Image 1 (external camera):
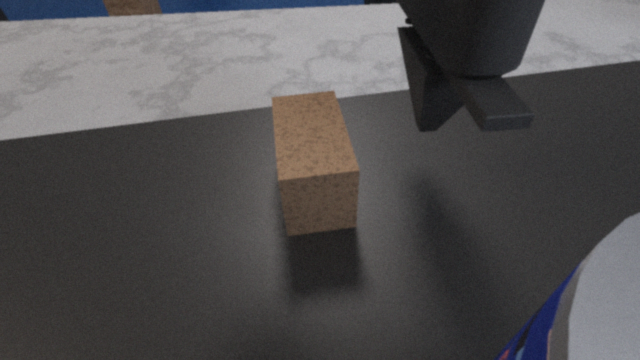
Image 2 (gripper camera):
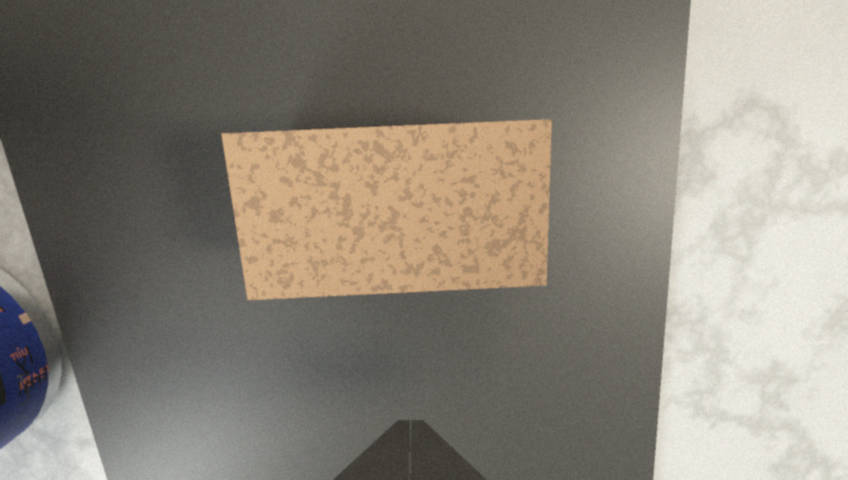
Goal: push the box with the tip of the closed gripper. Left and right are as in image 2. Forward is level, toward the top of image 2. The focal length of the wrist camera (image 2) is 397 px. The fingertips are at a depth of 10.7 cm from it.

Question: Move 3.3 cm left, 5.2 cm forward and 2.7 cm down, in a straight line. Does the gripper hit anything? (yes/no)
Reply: yes

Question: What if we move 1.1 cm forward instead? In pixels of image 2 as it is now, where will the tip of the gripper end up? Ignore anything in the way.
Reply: [410, 396]

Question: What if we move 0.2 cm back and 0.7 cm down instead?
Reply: [410, 423]

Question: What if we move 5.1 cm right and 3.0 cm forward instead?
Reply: [608, 329]
